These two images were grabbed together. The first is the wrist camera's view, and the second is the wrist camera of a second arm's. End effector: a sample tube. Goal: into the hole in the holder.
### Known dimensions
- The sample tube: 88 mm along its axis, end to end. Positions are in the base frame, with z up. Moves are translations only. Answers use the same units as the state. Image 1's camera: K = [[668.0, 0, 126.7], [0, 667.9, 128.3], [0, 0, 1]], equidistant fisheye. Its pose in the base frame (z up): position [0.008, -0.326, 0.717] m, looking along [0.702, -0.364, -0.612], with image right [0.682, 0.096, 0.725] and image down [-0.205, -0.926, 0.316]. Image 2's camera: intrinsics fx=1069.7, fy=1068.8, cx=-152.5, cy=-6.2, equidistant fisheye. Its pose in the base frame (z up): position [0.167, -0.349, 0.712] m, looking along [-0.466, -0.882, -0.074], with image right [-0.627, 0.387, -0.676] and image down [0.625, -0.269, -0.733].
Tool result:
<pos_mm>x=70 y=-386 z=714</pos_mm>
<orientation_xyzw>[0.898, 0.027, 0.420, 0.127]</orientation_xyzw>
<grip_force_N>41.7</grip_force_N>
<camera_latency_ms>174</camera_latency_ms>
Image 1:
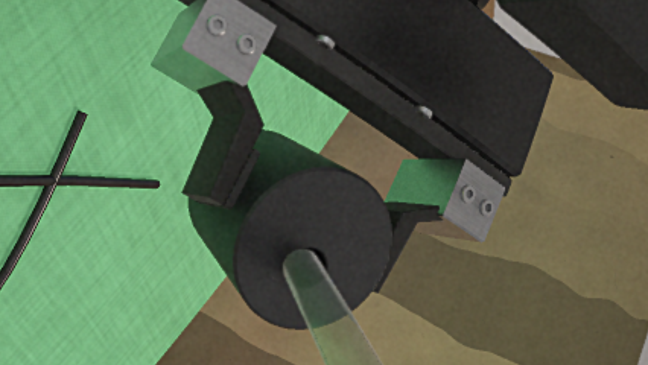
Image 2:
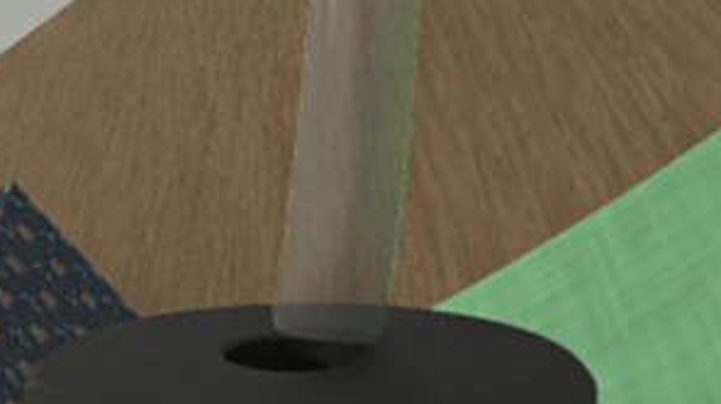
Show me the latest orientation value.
[0.898, 0.027, 0.420, 0.127]
